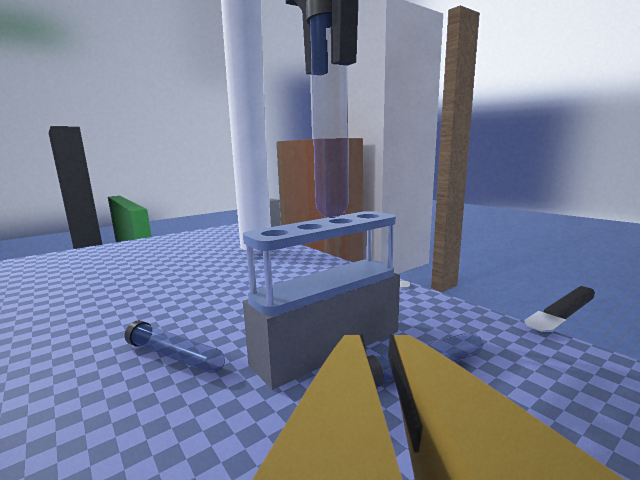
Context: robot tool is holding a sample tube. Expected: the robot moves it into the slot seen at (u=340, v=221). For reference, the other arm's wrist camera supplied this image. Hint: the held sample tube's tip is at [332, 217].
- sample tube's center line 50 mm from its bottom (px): [330, 122]
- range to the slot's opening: 28.7 cm
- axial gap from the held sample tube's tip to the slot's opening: 20 mm
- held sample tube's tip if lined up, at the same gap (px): [340, 196]
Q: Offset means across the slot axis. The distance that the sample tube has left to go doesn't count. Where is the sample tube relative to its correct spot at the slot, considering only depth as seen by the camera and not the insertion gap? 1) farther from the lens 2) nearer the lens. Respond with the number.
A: 2
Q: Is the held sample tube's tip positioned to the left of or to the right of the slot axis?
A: left
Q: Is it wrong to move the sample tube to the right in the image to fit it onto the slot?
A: No
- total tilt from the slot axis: 0°
